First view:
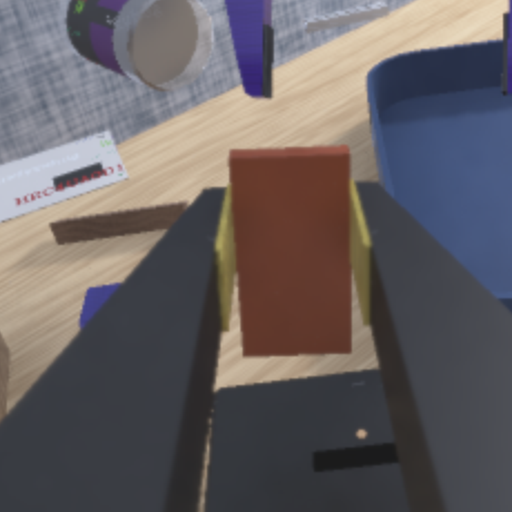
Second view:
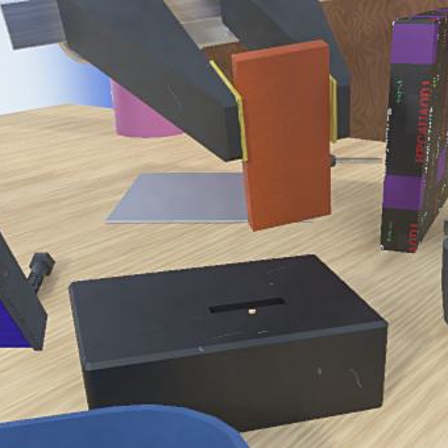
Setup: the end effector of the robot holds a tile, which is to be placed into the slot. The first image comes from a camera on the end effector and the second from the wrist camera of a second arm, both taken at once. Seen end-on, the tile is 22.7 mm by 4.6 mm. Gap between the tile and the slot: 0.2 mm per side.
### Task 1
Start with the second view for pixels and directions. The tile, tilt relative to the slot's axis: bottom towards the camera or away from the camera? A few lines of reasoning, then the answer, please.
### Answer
If it were straight, the tile would be seen about 73° from end-on
It's seen about 60° from end-on
Its top leans 73 - 60 = 13° towards the camera, so its bottom points away from the camera
=> Away

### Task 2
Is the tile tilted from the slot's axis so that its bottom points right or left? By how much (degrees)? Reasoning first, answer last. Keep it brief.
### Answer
Bottom at (289, 219)
30 mm back along its center line: (283, 111)
If it were straight, that would be at (289, 103)
The difference has a component of 6.4 px left
At about 3.97 px/mm, that's 6.4 / 3.97 = 1.6 mm
Its top leans asin(1.6 / 30) = 3° that way, so its bottom points right
=> Right, 3 degrees

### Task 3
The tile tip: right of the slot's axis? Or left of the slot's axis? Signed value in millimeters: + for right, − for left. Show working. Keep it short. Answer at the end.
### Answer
Bottom at (289, 219), slot at (247, 305)
Gap along the axis ≈ 27.4 mm
Pushed straight in, it lands at (290, 310)
Its miss has a component of 42.7 px right
Scale that way ≈ 3.36 px/mm
Offset = 42.7 / 3.36 = 12.7 mm
=> +12.7

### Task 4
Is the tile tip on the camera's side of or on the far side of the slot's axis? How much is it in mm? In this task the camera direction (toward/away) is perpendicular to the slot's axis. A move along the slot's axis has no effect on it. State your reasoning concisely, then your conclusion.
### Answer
The second view: bottom at (289, 219), slot at (247, 305)
The first view: bottom at (297, 349), slot at (364, 456)
Let g be the gap along the axis, d the offset away from the second view's camera, and s the offset to the right in the second view
s ≈ 12.7 mm
In the second view it looks 23.1 mm out along the axis: 0.92 g + 0.39 d - 0.01 s = 23.1
In the first view it looks 22.0 mm out along the axis: 0.55 g - 0.8 d + 0.25 s = 22.0
Solving: g = 27.3 mm, d = -4.8 mm
=> Camera's side, 4.8 mm
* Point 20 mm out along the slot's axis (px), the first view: (355, 398)
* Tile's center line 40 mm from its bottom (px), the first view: (290, 174)
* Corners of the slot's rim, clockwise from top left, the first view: (312, 451), (414, 439), (418, 460), (313, 472)
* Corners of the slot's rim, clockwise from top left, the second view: (207, 307), (281, 297), (286, 303), (211, 313)
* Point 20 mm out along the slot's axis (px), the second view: (245, 240)
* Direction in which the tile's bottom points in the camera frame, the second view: [0.05, 0.72, 0.69]
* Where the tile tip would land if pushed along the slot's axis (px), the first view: (313, 429)

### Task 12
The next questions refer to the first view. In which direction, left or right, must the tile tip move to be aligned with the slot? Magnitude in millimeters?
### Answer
Right, 10.2 mm
